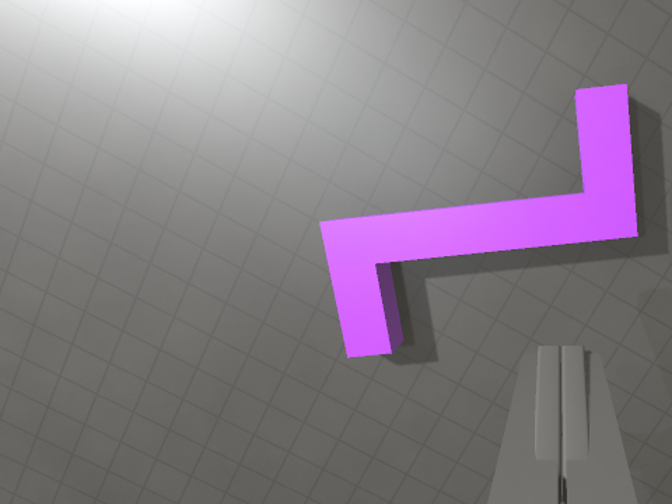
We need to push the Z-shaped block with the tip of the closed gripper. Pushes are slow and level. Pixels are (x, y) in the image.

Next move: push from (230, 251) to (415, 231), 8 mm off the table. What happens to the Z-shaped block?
It slides along with almost no turn.
